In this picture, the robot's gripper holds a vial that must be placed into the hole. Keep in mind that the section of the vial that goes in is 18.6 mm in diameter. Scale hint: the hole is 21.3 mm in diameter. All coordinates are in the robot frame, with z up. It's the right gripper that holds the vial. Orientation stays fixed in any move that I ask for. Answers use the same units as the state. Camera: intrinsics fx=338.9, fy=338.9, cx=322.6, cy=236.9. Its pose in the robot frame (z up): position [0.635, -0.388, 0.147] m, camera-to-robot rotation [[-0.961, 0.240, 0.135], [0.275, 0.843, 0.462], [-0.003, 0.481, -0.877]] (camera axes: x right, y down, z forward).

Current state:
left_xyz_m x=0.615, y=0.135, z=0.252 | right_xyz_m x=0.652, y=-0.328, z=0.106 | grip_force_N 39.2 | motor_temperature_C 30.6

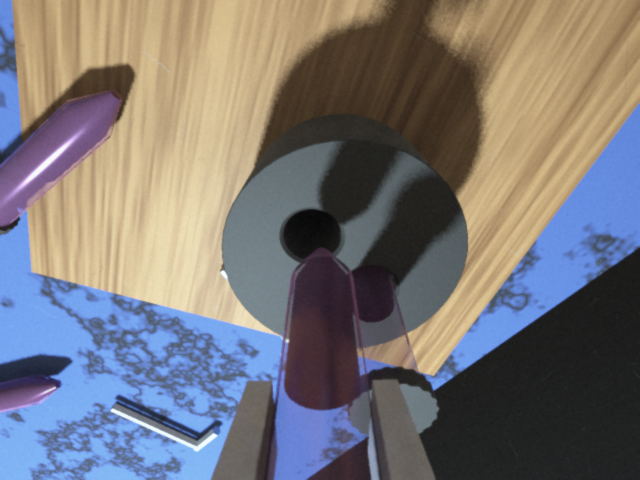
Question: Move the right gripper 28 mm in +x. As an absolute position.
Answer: x=0.680, y=-0.328, z=0.106
